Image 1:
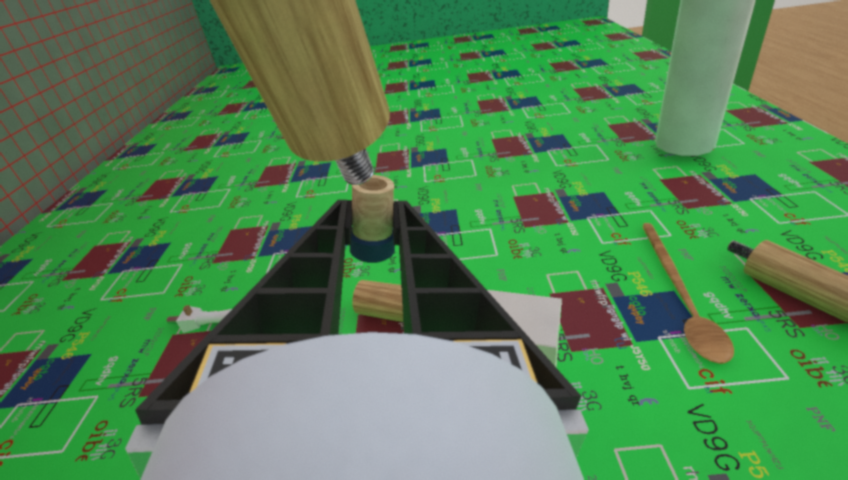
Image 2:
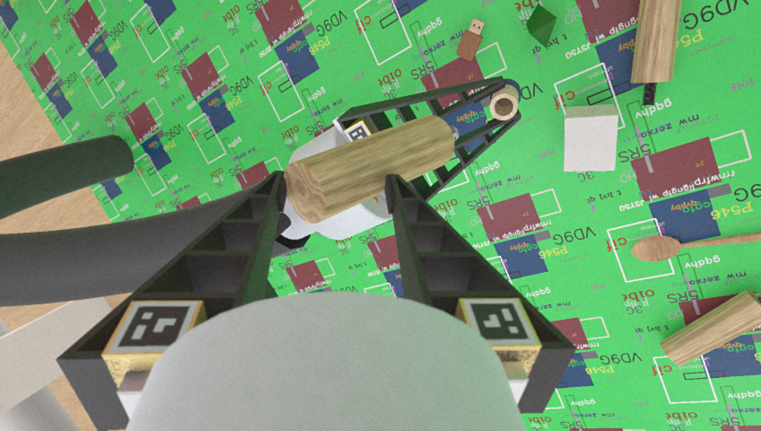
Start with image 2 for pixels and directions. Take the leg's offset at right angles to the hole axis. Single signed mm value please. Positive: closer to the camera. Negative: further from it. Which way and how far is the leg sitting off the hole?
-18
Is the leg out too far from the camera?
Yes
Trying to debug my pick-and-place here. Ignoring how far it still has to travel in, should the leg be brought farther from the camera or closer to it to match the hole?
Closer
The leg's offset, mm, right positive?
-25 mm
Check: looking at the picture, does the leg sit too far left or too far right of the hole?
Too far left
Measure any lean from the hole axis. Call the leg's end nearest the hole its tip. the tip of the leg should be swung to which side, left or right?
left
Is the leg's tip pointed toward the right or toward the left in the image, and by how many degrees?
Toward the right, 25.0°
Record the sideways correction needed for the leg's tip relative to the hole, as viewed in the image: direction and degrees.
Left, 25.0°
